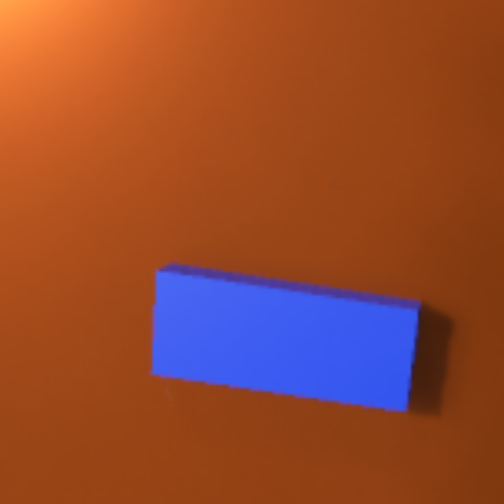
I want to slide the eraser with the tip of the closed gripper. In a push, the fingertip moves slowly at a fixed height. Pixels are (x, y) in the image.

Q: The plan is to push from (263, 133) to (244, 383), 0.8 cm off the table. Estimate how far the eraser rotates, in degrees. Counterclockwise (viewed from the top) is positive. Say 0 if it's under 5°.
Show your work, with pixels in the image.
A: In the image, it goes mostly down.
The center of mass is at (288, 337).
The push's line passes left of the center of mass.
Pushing down, left of the center of mass, turns it counterclockwise.
Answer: 48
